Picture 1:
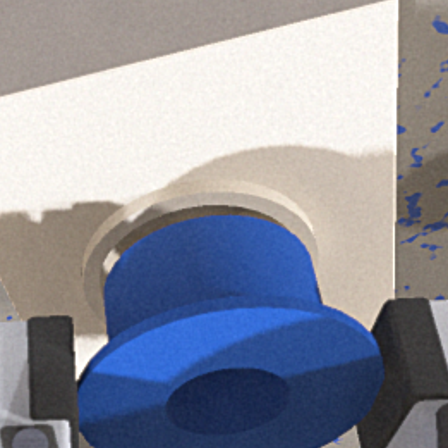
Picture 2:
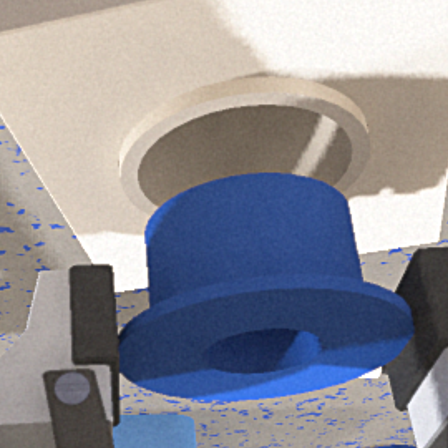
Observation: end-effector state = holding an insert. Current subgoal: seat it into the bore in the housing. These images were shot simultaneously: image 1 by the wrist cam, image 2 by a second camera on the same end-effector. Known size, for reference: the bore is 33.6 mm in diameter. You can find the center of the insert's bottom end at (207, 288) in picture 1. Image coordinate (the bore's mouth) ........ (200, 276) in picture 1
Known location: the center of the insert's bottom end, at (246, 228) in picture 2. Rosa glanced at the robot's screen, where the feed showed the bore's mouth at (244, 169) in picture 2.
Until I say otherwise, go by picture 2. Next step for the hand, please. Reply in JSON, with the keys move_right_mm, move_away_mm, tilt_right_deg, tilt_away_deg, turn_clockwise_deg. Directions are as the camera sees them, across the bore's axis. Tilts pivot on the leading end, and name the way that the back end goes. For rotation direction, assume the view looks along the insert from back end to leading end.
{"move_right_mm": 0.8, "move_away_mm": -5.9, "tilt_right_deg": 0, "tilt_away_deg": 1, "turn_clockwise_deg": 0}
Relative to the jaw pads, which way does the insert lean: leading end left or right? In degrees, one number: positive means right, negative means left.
0
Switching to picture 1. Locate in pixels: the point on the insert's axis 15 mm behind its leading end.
(221, 367)
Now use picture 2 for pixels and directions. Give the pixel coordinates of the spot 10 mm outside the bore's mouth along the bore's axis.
(251, 225)
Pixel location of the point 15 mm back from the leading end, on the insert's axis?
(257, 314)
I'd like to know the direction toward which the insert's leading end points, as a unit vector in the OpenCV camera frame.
[-0.05, -0.90, 0.43]
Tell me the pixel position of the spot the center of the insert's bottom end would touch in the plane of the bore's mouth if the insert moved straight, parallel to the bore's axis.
(241, 189)
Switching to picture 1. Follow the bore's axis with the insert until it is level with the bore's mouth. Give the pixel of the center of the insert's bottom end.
(201, 252)
